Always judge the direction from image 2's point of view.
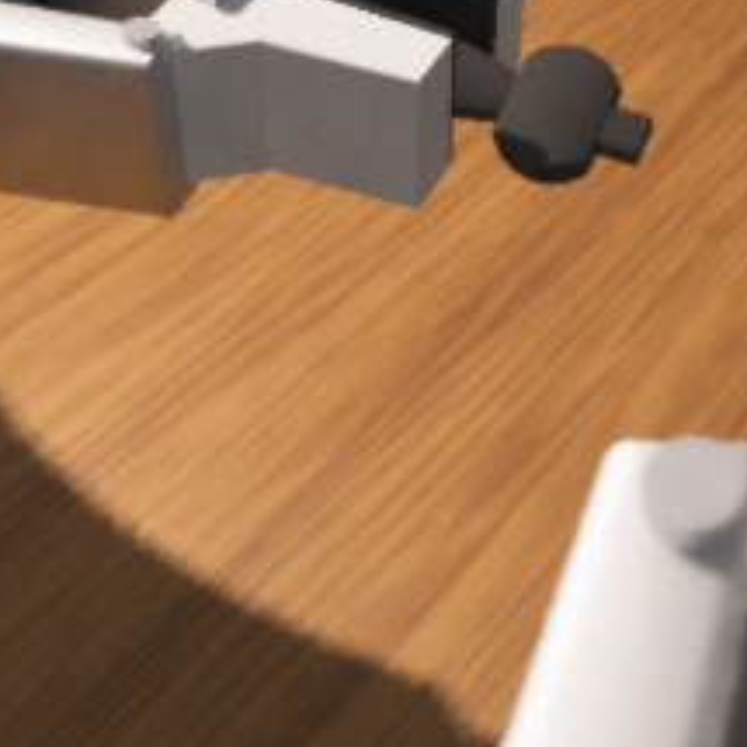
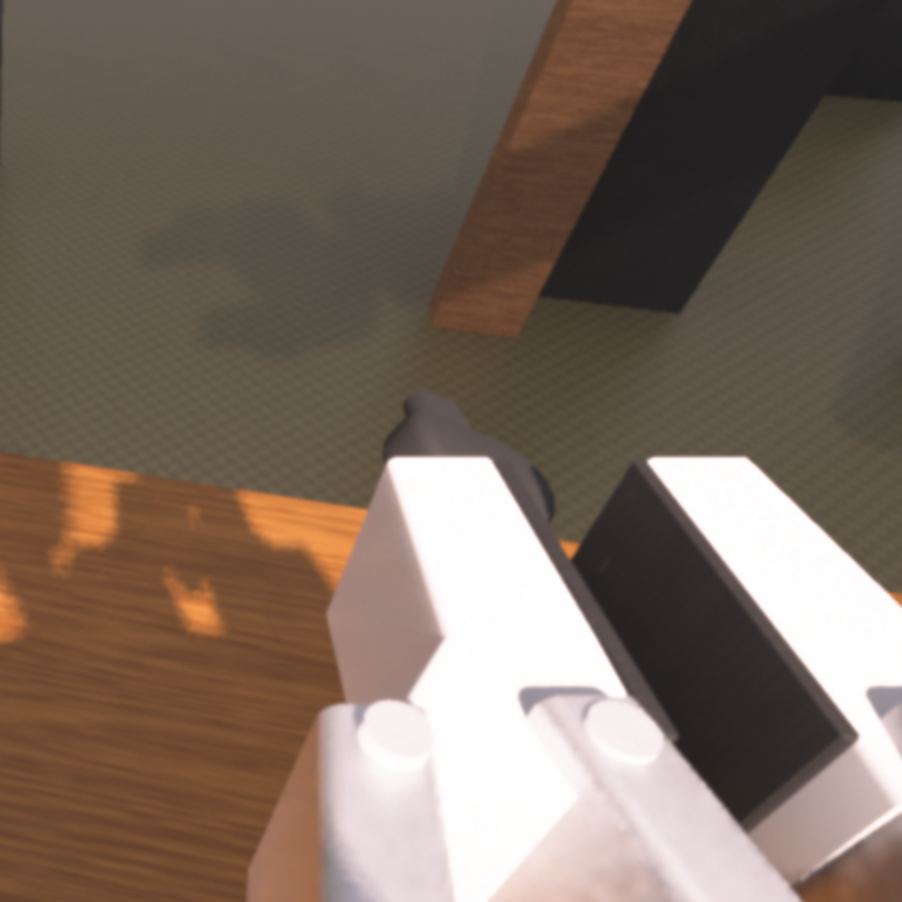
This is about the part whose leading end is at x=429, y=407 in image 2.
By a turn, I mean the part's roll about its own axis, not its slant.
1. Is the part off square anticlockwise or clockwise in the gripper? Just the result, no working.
clockwise
